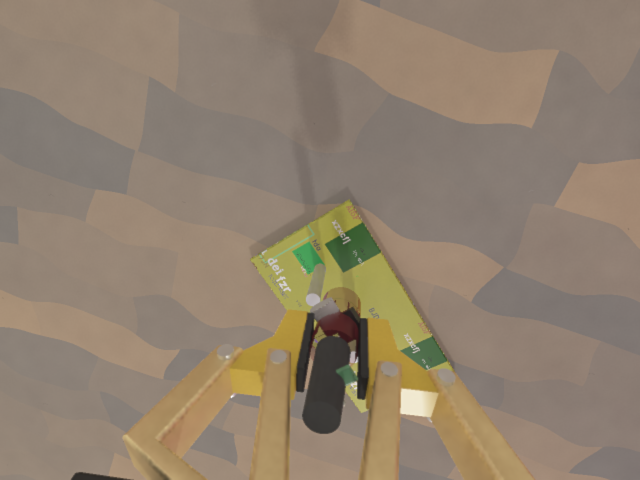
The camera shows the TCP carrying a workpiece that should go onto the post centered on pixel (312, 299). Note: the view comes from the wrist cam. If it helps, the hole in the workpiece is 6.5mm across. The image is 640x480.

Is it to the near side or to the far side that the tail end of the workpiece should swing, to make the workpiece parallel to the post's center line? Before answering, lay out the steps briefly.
Leading end at (341, 304)
50 mm back along its center line: (326, 388)
If it were straight, that would be at (335, 399)
The difference has a component of 9.3 px to the near side
At about 3.01 px/mm, that's 9.3 / 3.01 = 3.1 mm
Its tail end leans asin(3.1 / 50) = 4° that way, so its leading end points to the far side
Answer: Far side
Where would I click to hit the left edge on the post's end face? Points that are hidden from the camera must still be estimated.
(305, 298)
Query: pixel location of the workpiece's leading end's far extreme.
(338, 322)
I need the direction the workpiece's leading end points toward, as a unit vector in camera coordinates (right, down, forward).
[0.14, -0.25, 0.96]
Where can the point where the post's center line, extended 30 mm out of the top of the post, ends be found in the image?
(302, 344)
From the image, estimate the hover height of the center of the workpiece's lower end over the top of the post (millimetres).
1.0 mm
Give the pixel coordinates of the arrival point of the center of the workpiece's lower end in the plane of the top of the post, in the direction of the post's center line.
(341, 303)
